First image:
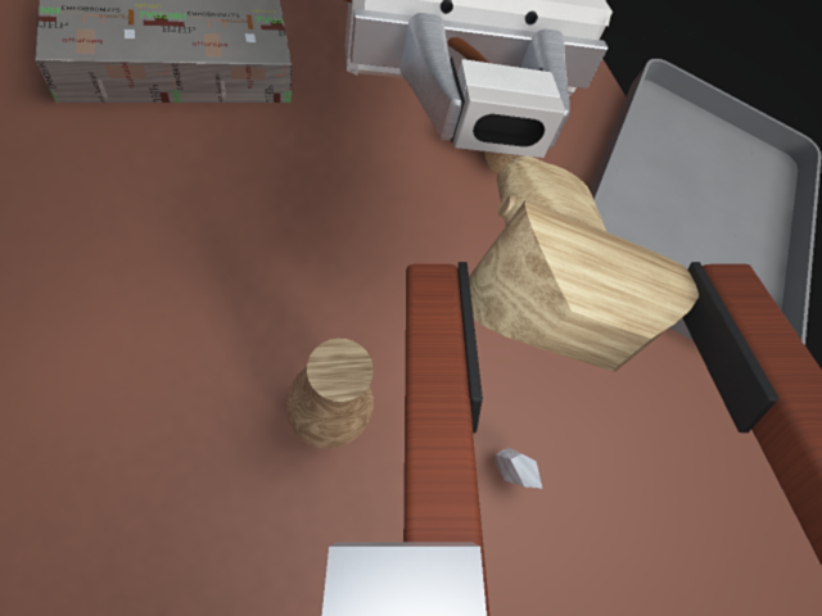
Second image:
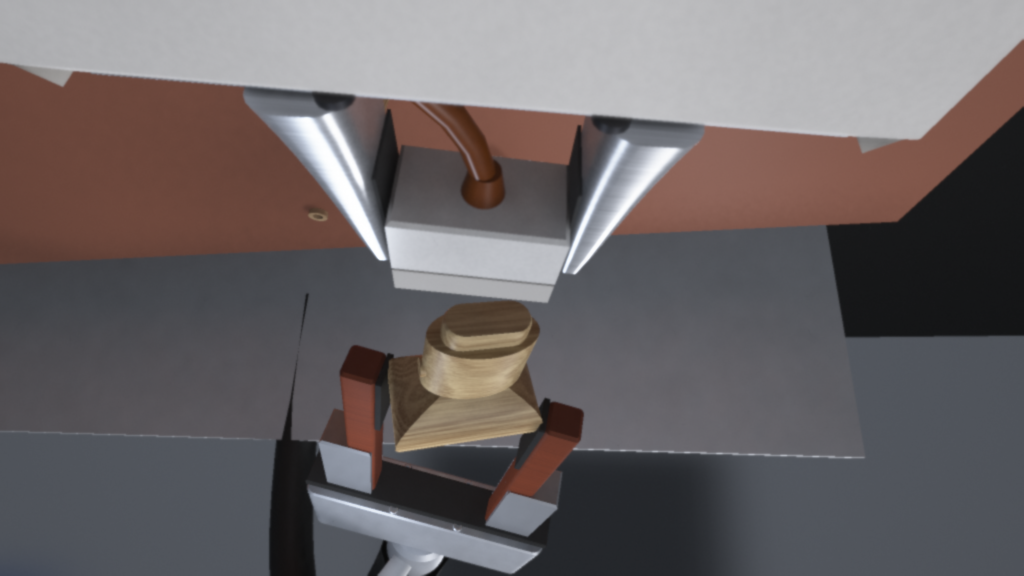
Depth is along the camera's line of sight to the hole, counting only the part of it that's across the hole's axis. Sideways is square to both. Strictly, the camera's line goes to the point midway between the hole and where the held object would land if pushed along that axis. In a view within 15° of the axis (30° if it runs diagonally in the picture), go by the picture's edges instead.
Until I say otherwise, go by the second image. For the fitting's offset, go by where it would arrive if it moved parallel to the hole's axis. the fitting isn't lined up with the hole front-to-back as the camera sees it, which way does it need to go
back, away from the camera
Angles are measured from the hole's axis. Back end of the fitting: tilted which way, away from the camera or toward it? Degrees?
Toward the camera, 9°
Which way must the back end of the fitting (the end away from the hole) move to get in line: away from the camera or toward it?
Away from the camera
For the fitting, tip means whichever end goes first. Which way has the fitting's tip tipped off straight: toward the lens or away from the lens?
Away from the lens, by 9°.
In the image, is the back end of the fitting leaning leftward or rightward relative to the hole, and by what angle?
Leftward, 4°
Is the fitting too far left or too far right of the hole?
right
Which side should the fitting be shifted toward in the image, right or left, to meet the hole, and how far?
Left, 5 mm
